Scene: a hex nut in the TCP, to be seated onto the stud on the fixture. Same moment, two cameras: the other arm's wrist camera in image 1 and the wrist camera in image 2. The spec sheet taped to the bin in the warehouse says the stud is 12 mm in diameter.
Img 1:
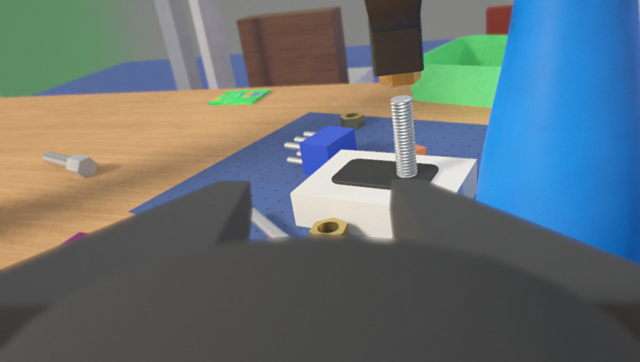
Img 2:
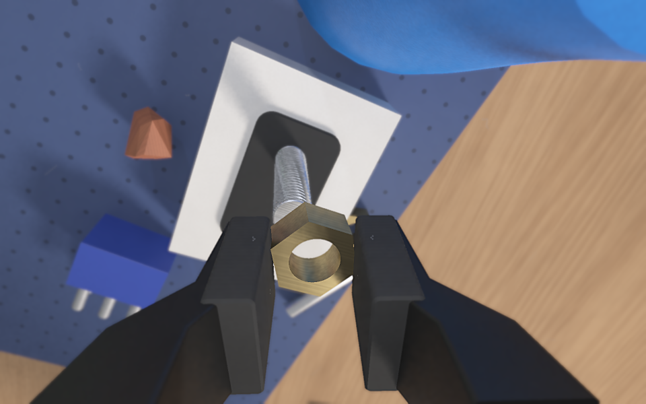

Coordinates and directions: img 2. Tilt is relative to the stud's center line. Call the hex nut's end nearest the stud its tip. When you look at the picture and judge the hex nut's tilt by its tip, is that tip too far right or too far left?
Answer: The tip is too far left.
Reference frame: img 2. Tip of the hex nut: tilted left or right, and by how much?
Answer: Left by 3°
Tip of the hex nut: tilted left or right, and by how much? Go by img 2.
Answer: Left by 3°
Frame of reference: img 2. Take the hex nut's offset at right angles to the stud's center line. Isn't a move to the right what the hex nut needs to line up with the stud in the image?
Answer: No
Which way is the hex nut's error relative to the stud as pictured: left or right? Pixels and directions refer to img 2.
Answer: Right
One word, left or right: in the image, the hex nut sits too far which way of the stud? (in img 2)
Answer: right
